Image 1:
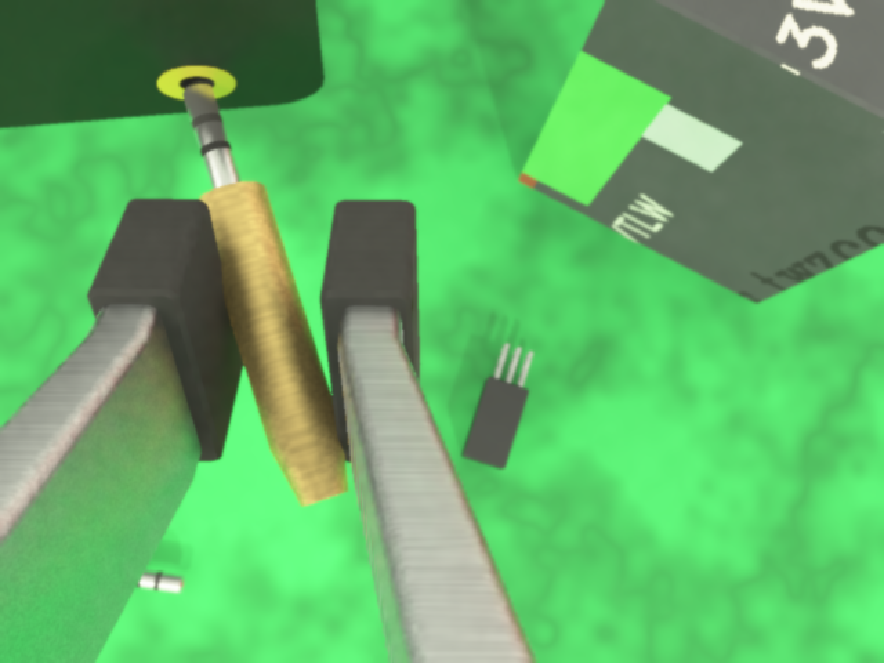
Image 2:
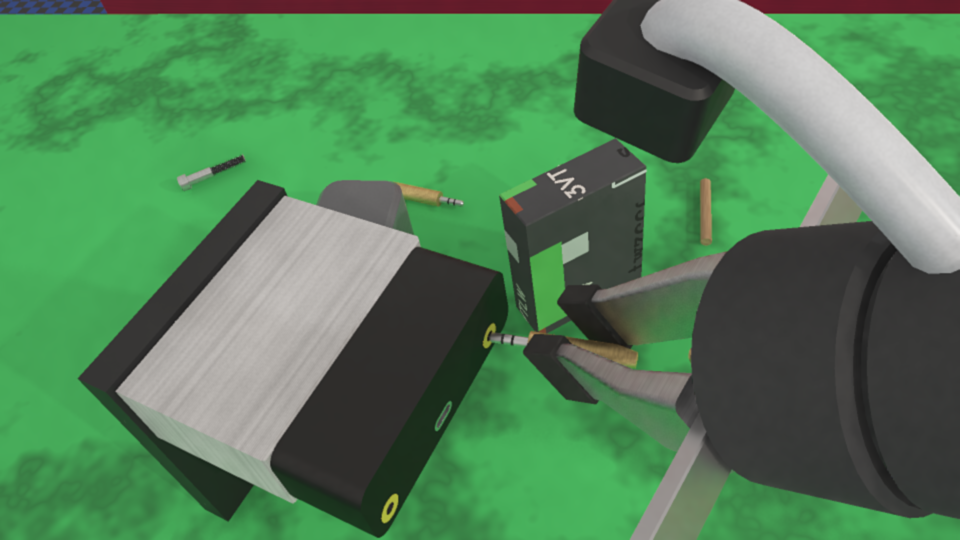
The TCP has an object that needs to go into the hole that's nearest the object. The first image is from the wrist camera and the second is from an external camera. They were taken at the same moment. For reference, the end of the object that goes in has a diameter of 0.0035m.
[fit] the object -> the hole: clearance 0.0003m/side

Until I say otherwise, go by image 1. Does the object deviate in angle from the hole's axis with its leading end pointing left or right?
Left
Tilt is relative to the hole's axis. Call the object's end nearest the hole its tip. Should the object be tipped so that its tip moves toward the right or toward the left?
Its tip should move toward the right.
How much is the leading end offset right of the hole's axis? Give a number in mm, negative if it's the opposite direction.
-0.1
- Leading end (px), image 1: (196,87)
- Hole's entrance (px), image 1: (197,83)
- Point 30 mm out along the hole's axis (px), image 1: (219,334)
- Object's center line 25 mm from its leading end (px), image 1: (258,285)
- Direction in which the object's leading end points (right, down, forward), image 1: [-0.32, -0.94, 0.13]
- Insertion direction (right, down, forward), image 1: [-0.13, -0.98, 0.16]
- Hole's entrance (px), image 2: (489,335)
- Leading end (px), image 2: (490,336)
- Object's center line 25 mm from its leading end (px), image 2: (561,348)
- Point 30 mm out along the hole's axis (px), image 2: (569,363)
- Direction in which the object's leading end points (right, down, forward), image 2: [-0.95, -0.13, 0.27]
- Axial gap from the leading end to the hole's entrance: 0.4 mm
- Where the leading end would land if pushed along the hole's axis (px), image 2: (489,336)
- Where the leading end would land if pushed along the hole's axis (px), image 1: (196,84)
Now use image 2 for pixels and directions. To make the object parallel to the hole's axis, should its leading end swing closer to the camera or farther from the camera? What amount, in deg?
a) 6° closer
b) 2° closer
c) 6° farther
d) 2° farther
c
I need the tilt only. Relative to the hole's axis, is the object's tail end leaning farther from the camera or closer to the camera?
Farther
